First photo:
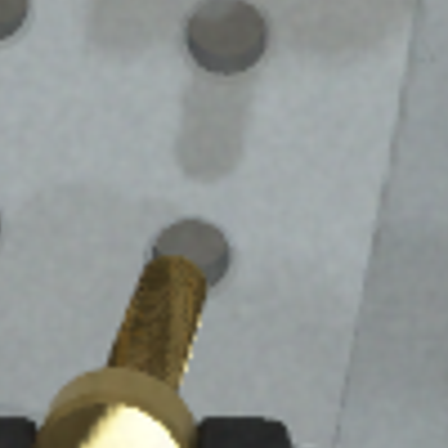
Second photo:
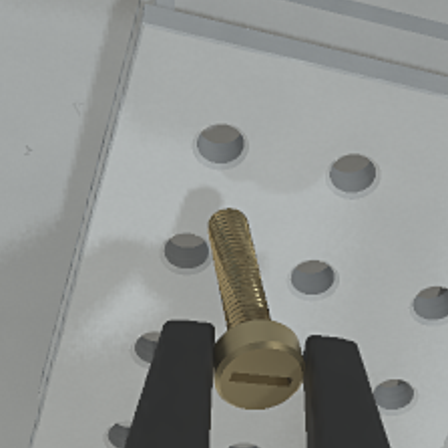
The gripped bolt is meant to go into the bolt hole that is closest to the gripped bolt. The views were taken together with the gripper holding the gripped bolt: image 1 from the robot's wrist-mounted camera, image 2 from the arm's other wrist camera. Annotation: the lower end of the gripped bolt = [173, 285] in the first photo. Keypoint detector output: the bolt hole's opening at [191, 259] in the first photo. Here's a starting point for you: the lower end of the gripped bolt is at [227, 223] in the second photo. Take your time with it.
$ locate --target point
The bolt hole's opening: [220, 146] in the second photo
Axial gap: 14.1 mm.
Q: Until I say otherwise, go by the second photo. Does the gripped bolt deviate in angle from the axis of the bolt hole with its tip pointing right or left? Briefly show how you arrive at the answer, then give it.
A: Tip at [227, 223]
30 mm back along its center line: [259, 372]
If it were straight, that would be at [226, 372]
The difference has a component of 33.0 px right
At about 8.14 px/mm, that's 33.0 / 8.14 = 4.1 mm
Its tail end leans asin(4.1 / 30) = 8° that way, so its tip points left
Answer: Left
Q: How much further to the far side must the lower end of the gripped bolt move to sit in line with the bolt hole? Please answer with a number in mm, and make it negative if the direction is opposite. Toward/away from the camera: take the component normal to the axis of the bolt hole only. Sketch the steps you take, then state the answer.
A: The second photo: tip at [227, 223], bolt hole at [220, 146]
The first photo: tip at [173, 285], bolt hole at [191, 259]
Let g be the gap along the axis, d the offset away from the second photo's camera, and s the offset to the right in the second photo
s ≈ 1.1 mm
In the second photo it looks 11.0 mm out along the axis: 0.55 g + 0.84 d = 11.0
In the first photo it looks 2.2 mm out along the axis: 0.4 g - 0.91 d + 0.09 s = 2.2
Solving: g = 14.1 mm, d = 3.9 mm
Answer: -3.9
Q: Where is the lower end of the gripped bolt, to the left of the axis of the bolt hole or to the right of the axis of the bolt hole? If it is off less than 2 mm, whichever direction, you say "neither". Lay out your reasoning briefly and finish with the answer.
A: Tip at [227, 223], bolt hole at [220, 146]
Gap along the axis ≈ 14.1 mm
Pushed straight in, it lands at [227, 168]
Its miss has a component of 7.4 px right
Scale that way ≈ 6.57 px/mm
Offset = 7.4 / 6.57 = 1.1 mm
Answer: neither
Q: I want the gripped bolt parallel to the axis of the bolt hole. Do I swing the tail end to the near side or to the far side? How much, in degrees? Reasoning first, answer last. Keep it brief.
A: Tip at [227, 223]
30 mm back along its center line: [259, 372]
If it were straight, that would be at [226, 372]
The difference has a component of 2.1 px to the far side
At about 6.09 px/mm, that's 2.1 / 6.09 = 0.3 mm
Its tail end leans asin(0.3 / 30) = 1° that way, so its tip points to the near side
Answer: 1 deg to the near side
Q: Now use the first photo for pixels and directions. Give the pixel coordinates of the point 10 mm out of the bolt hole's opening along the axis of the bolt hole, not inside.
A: [191, 306]
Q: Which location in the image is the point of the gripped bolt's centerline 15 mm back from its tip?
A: [146, 365]
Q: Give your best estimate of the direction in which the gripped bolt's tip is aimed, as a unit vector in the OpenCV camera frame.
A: [0.16, -0.29, 0.94]
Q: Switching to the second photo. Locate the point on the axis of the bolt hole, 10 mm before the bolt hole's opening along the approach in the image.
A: [219, 184]
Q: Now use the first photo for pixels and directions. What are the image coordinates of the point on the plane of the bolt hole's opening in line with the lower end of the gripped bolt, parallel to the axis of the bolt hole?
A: [174, 220]
